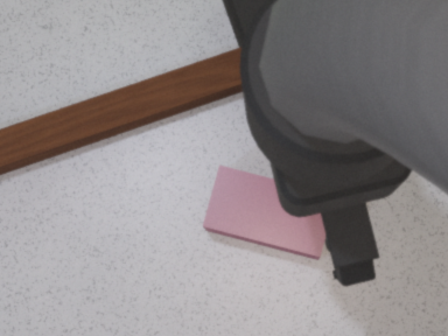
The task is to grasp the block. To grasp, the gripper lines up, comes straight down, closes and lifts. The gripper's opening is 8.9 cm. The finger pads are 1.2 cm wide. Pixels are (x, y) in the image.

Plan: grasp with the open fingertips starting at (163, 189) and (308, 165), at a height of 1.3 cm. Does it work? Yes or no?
No
